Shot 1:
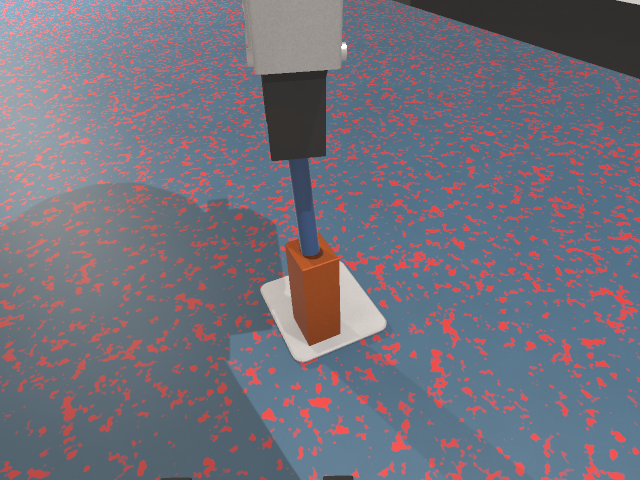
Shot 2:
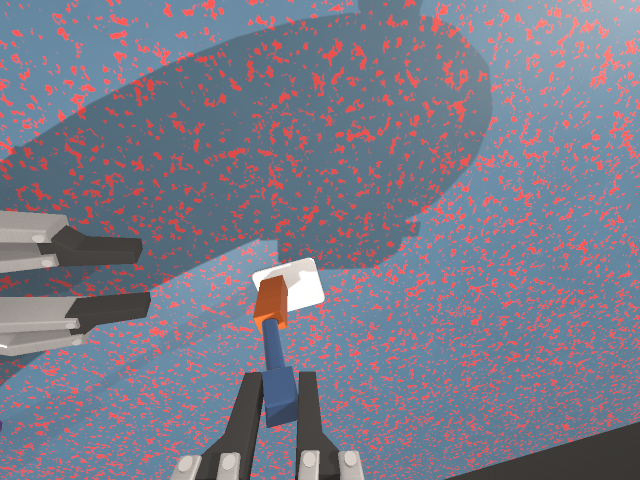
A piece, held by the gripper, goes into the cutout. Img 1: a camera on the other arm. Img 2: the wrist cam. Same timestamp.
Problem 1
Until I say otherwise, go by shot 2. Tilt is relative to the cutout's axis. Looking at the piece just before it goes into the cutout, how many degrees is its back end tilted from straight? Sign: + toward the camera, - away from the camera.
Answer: +3°
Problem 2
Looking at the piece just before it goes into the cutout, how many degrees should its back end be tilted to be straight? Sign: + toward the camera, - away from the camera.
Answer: -3°
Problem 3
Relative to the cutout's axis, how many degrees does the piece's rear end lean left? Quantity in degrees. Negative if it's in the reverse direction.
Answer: -9
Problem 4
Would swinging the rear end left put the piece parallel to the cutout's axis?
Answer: yes
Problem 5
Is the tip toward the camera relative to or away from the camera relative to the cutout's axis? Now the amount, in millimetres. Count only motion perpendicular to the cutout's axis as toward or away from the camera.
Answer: toward, 1 mm
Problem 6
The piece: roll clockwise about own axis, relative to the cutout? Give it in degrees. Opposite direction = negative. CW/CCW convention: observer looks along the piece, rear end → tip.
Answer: +16
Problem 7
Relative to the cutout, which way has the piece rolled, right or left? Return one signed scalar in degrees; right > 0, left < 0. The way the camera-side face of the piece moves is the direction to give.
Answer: +16
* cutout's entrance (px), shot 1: (311, 250)
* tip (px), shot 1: (309, 249)
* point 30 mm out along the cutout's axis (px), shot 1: (307, 189)
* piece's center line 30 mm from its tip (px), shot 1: (301, 182)
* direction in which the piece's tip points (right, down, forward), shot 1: [0.09, 0.86, 0.50]
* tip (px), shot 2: (269, 323)
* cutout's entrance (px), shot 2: (270, 323)
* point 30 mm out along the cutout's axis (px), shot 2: (266, 358)
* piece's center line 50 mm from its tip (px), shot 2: (278, 386)
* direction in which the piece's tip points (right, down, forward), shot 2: [-0.28, -0.35, 0.90]
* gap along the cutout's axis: 1 mm
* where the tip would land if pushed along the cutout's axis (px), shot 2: (269, 322)
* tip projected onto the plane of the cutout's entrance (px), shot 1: (310, 251)
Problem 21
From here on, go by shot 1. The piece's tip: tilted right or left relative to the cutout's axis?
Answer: right
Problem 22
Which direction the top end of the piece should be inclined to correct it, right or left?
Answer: It should be inclined to the right.
